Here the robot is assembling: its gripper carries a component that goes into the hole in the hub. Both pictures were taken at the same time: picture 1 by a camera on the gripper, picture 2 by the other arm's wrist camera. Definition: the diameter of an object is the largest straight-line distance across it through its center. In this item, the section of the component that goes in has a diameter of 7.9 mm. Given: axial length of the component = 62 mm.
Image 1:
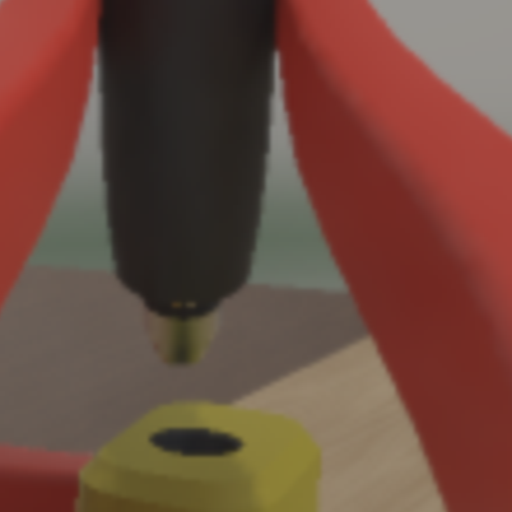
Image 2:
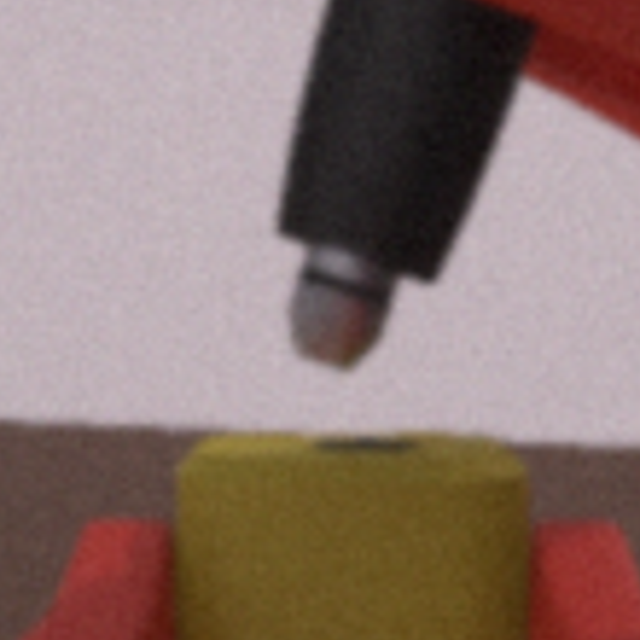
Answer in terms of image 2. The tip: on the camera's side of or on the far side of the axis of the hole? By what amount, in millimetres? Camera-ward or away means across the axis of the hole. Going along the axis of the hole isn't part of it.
3 mm to the camera's side
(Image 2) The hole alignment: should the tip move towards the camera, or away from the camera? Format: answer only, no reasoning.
away
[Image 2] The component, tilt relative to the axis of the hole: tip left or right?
left
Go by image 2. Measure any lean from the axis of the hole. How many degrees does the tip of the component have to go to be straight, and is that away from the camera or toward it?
5°, away from the camera
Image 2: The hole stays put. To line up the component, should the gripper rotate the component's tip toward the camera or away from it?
Rotate the tip 5° away from the camera.
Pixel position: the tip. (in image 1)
(180, 352)
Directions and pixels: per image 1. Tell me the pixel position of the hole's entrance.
(196, 441)
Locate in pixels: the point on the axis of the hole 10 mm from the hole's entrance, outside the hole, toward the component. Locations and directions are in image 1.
(201, 324)
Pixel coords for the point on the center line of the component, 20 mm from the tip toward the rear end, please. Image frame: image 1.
(184, 152)
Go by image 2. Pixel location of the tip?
(321, 364)
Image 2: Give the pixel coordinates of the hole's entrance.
(366, 444)
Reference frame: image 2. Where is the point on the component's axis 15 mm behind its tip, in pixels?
(379, 182)
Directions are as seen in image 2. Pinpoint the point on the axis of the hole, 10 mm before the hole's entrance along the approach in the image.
(366, 316)
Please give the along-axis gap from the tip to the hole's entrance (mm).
6
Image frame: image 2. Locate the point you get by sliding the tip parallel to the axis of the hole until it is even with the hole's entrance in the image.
(321, 449)
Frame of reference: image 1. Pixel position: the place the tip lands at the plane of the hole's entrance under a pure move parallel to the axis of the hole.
(177, 427)
